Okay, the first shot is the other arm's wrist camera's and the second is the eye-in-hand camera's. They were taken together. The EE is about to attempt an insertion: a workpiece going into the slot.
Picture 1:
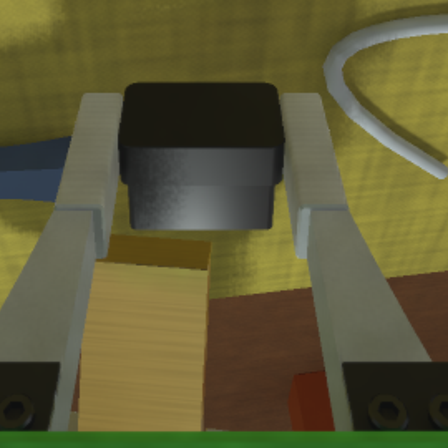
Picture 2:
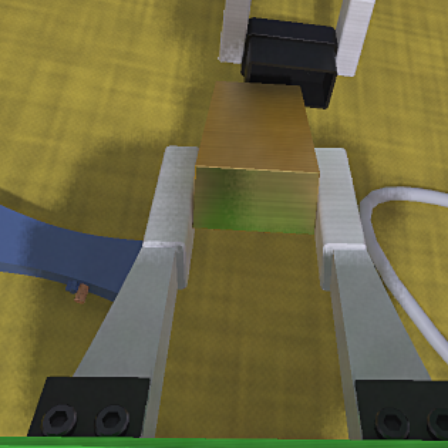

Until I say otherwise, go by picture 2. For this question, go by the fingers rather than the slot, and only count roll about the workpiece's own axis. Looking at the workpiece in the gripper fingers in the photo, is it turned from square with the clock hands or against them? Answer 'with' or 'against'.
with

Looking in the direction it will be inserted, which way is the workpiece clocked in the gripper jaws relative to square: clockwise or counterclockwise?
Clockwise

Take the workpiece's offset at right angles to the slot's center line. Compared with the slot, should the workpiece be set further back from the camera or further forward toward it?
Further back

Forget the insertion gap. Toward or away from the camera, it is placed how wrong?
Too much toward the camera

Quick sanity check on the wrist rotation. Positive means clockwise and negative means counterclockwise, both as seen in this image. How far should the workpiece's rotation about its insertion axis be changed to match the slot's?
4°

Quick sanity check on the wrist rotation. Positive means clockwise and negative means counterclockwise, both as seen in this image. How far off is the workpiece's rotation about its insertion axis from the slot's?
-4°

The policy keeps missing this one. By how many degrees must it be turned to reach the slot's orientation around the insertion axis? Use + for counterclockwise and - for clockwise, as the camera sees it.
-4°

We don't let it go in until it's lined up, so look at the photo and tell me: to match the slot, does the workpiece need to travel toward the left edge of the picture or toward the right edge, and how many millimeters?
Toward the right edge, 12 mm

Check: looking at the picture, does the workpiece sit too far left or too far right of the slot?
Too far left

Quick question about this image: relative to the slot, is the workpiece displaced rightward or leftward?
It's displaced leftward.

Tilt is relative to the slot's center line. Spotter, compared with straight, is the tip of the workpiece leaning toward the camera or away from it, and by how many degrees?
Away from the camera, 25°
